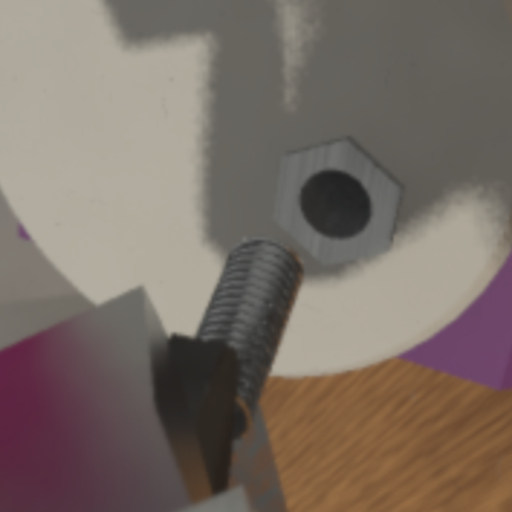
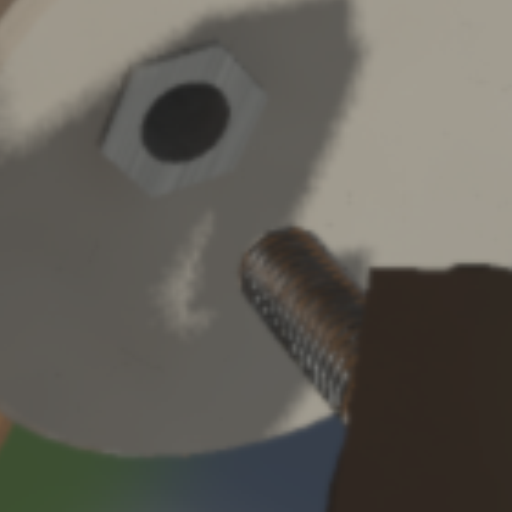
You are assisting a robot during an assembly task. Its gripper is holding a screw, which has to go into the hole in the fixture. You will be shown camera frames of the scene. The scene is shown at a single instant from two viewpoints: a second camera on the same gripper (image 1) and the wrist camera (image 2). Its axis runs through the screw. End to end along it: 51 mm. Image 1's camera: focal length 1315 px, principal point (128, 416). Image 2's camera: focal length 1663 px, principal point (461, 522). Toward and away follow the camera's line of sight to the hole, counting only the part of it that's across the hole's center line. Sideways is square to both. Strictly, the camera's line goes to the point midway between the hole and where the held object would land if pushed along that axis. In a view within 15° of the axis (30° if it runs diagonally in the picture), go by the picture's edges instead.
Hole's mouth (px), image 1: (335, 204)
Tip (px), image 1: (266, 265)
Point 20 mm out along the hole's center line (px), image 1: (282, 271)
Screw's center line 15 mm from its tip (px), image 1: (235, 345)
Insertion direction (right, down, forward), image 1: [0.45, -0.53, 0.72]
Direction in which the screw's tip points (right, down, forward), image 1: [0.31, -0.70, 0.64]
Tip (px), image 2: (281, 267)
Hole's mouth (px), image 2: (185, 123)
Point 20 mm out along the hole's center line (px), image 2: (267, 236)
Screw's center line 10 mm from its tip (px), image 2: (320, 314)
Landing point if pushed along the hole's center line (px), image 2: (189, 138)
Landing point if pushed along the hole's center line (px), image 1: (328, 190)

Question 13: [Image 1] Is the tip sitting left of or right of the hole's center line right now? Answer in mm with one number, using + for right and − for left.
-2

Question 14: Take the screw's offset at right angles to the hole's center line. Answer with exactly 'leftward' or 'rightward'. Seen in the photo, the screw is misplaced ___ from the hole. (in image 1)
leftward

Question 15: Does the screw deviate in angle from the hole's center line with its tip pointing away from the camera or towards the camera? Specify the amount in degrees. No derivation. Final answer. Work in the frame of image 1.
5° towards

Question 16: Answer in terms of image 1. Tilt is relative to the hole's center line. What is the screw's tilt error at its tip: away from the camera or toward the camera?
The tip is off by 5° toward the camera.

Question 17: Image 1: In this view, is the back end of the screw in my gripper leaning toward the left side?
No
